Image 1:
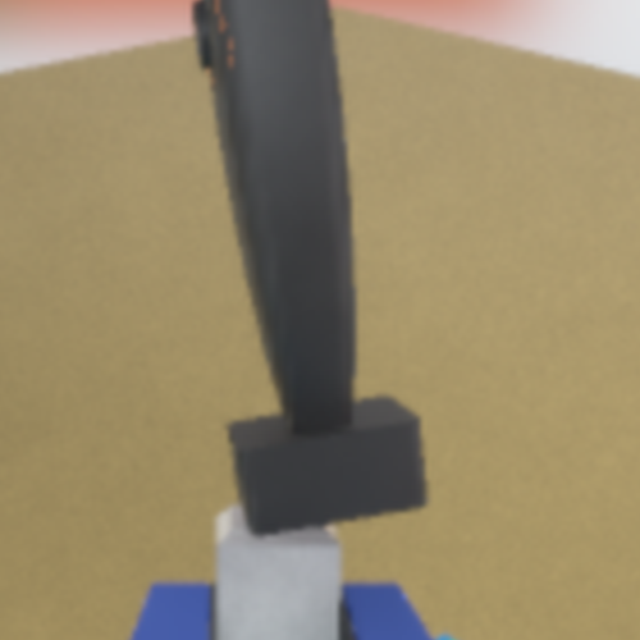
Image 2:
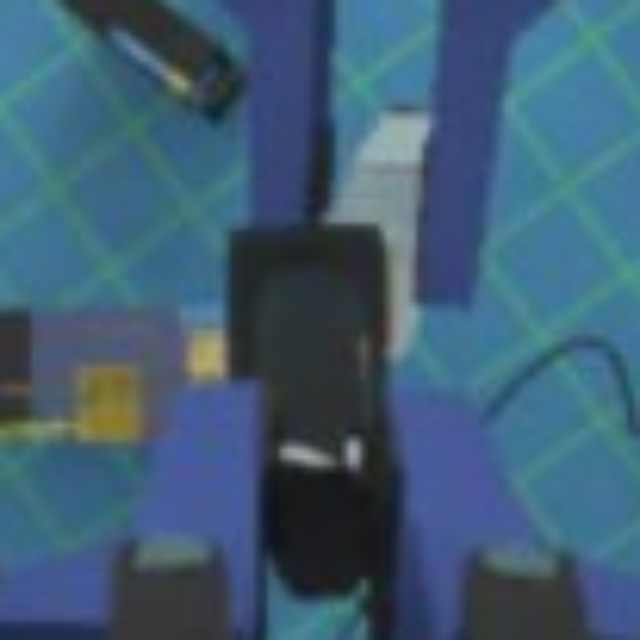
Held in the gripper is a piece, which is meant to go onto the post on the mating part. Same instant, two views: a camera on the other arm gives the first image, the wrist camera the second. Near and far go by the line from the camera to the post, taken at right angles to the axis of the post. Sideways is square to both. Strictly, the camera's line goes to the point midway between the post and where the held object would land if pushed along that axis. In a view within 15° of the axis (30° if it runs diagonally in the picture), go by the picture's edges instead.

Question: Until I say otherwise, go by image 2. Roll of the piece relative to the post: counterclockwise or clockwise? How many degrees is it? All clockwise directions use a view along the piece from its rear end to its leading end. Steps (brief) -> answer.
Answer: Across its leading end, its midline runs from [229, 302] to [382, 297]
Matched to the post, that would run from [229, 297] to [382, 302]
So it's rolled about 4° counterclockwise
So: Counterclockwise, 4°
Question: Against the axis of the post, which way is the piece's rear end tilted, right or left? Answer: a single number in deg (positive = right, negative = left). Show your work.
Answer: Leading end at [306, 299]
50 mm back along its center line: [315, 434]
If it were straight, that would be at [230, 425]
The difference has a component of 78.6 px right
At about 10.5 px/mm, that's 78.6 / 10.5 = 7.5 mm
Its rear end leans asin(7.5 / 50) = 9° that way, so its leading end points left
So: 9
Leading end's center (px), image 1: [328, 503]
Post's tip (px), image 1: [277, 517]
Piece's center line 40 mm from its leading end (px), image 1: [275, 107]
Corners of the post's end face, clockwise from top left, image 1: [231, 506], [319, 506], [326, 528], [231, 528]
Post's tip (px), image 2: [352, 305]
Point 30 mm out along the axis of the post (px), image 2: [319, 373]
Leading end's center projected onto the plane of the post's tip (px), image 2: [308, 296]
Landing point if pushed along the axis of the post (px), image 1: [328, 518]
